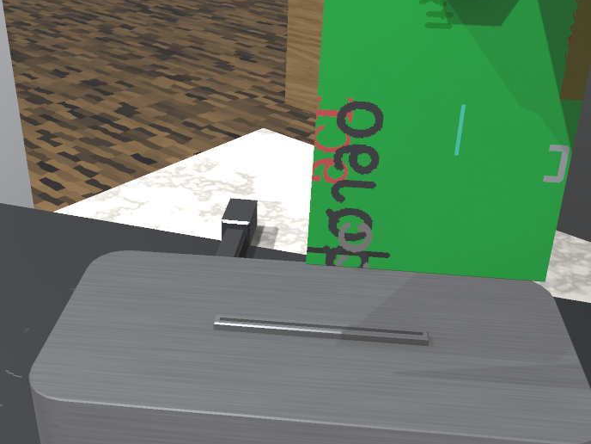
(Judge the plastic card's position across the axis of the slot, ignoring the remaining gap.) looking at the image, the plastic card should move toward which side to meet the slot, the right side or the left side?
the left side
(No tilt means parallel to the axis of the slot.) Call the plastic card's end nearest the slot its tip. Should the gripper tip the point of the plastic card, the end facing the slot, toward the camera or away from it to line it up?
Away from it
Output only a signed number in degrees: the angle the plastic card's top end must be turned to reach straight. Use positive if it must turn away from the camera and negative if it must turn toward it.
-7.5
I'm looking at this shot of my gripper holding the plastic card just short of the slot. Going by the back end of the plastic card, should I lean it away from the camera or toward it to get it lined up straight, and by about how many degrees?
Toward the camera, 7.5°
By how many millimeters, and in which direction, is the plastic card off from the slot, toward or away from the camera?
13.3 mm toward the camera
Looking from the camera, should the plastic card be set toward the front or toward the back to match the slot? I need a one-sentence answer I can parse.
It should be set toward the back.
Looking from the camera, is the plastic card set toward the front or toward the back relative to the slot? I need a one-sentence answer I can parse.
It is set toward the front.
